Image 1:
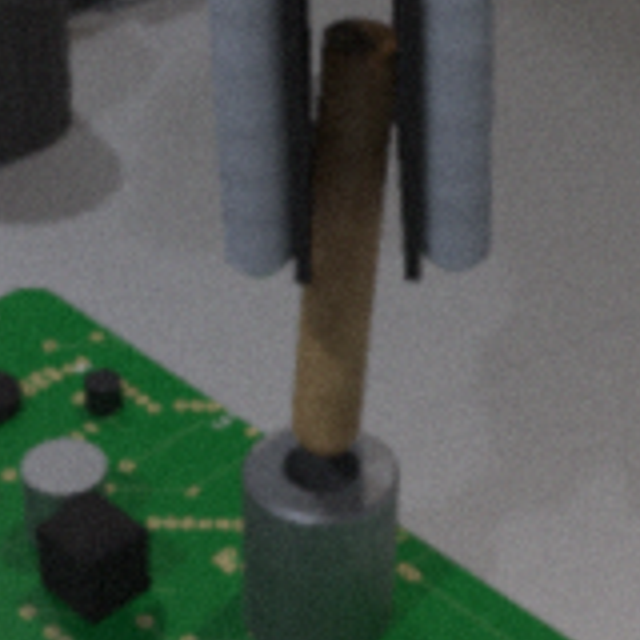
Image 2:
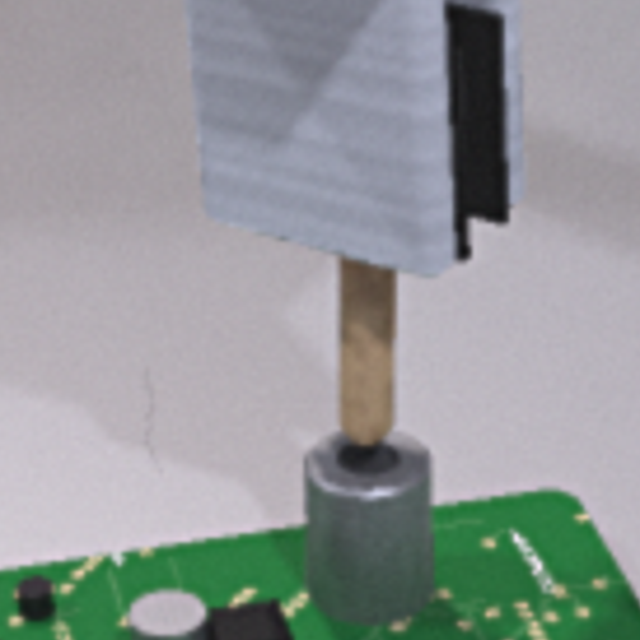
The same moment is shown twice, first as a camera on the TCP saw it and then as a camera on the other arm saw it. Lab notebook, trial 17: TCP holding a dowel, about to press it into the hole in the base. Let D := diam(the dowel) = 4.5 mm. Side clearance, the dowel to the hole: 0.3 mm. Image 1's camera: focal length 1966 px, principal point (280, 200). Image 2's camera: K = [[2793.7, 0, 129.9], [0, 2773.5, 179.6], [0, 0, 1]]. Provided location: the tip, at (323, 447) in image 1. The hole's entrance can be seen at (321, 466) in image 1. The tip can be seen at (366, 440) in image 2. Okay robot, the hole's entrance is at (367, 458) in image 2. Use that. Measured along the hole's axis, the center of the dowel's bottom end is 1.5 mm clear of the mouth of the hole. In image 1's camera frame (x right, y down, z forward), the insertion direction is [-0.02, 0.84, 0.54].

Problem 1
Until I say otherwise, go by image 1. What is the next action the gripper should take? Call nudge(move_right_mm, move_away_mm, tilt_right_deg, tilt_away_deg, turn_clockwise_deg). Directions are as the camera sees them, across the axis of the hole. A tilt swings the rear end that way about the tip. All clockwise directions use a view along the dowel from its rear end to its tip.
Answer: nudge(-0.1, -0.2, -3, 0, 0)
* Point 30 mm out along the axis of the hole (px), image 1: (336, 54)
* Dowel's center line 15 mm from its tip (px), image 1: (341, 252)
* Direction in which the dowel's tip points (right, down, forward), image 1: [-0.06, 0.84, 0.54]
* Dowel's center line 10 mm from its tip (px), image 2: (366, 328)
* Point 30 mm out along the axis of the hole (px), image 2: (361, 115)
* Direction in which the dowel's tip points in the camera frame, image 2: [0.03, 0.91, 0.41]
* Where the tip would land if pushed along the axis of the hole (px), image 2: (366, 456)
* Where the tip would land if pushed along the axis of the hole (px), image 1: (323, 465)
